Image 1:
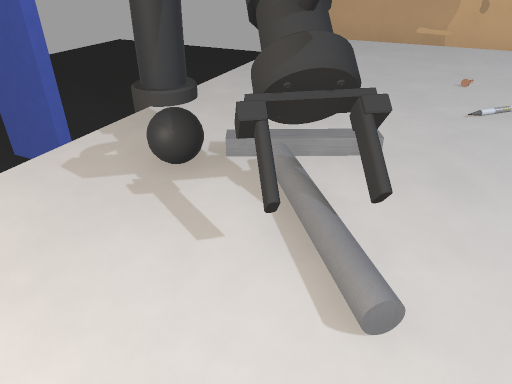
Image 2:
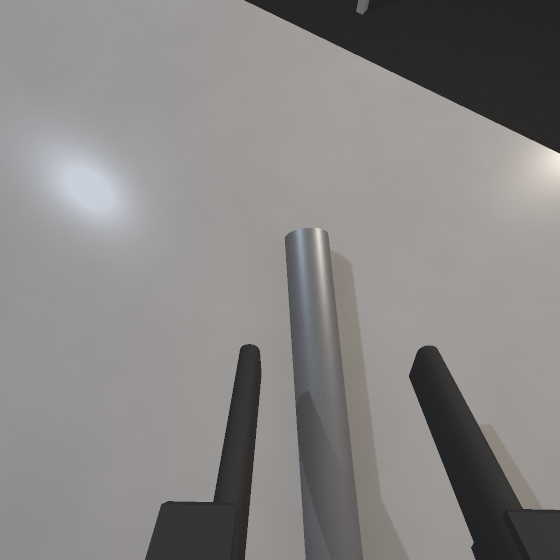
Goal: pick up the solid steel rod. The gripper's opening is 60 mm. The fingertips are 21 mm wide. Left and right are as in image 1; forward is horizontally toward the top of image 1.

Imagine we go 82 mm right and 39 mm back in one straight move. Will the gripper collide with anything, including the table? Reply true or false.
false
